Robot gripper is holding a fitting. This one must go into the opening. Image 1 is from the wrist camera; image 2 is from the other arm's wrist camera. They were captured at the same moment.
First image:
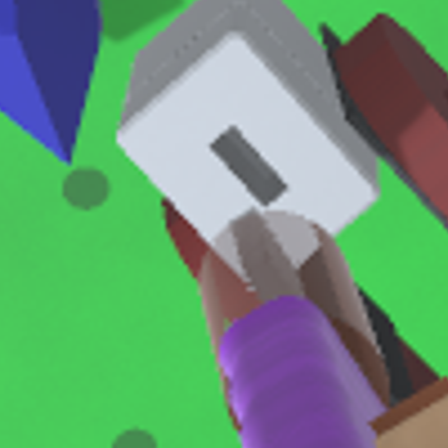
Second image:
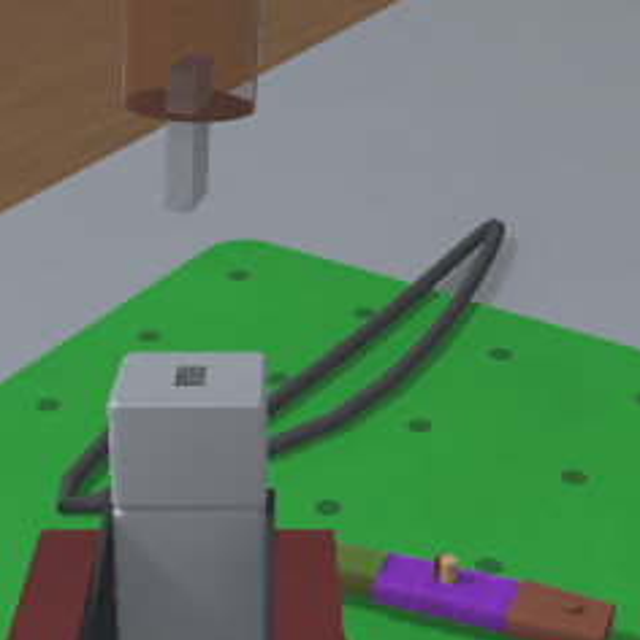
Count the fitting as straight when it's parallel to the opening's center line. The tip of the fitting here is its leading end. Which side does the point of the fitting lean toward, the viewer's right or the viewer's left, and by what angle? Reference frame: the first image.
The viewer's left, 7°

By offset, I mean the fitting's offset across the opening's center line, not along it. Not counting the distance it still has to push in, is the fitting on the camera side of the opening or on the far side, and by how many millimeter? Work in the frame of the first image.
On the far side, 1.3 mm.

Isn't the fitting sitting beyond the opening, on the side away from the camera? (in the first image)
Yes

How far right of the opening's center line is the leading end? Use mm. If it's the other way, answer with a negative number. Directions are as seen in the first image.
1.4

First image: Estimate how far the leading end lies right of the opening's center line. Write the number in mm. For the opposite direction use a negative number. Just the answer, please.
1.4

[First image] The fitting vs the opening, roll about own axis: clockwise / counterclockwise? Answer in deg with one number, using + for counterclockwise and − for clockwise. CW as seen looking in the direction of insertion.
-10

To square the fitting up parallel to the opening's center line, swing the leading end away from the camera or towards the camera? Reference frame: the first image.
away

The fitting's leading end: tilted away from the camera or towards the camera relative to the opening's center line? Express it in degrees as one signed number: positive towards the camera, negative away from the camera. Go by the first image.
2
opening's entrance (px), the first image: [249, 166]
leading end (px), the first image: [263, 246]
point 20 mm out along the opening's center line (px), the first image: [242, 250]
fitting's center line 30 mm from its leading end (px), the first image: [317, 423]
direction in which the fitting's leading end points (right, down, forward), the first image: [-0.18, -0.53, 0.83]
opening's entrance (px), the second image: [191, 376]
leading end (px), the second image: [186, 202]
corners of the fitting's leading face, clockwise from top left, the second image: [181, 191], [207, 193], [190, 214], [164, 211]
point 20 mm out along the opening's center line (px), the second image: [185, 125]
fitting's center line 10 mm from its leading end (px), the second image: [190, 70]
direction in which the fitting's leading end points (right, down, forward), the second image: [-0.06, 0.85, 0.52]
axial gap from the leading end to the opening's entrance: 14.5 mm
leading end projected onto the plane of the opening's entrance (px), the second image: [190, 382]
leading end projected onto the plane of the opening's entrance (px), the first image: [267, 186]

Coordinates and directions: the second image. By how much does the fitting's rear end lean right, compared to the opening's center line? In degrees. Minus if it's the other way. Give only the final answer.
3
